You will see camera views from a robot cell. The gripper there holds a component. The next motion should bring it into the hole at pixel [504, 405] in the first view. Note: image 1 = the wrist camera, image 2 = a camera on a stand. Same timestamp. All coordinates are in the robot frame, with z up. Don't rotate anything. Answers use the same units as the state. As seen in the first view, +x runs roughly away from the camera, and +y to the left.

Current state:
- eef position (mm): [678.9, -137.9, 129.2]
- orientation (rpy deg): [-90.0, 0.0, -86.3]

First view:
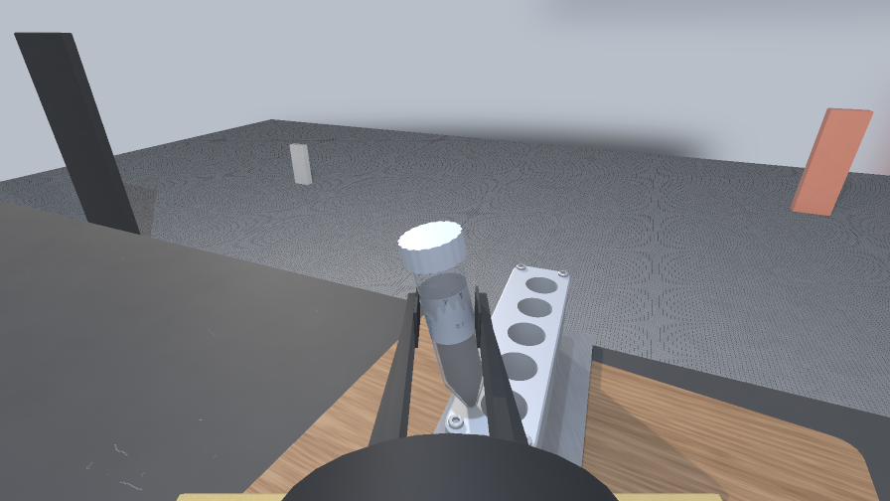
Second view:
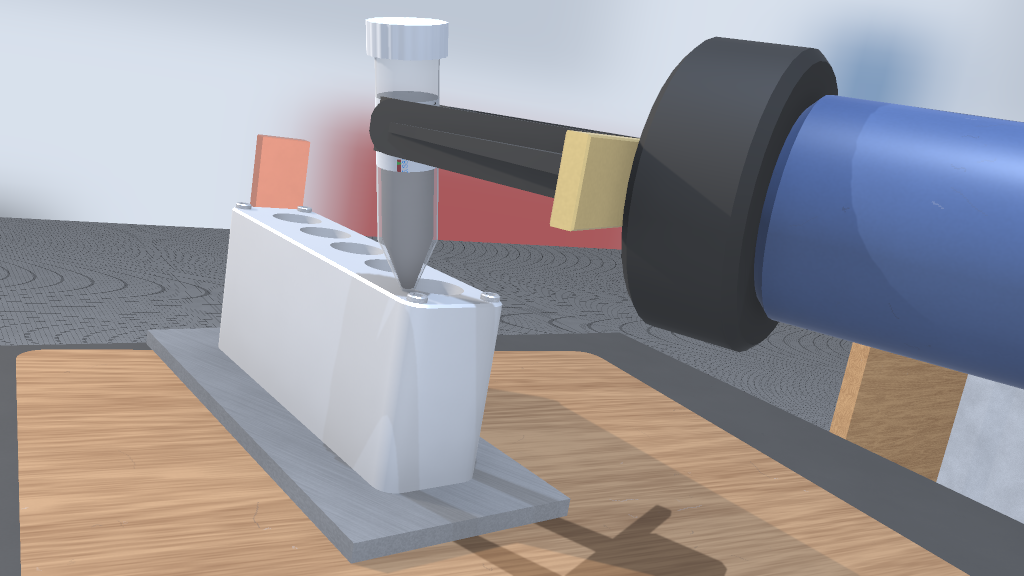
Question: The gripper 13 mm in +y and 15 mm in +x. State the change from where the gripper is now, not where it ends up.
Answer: [15.0, 13.0, 0.0]

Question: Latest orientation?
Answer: [-90.0, 0.0, -86.3]
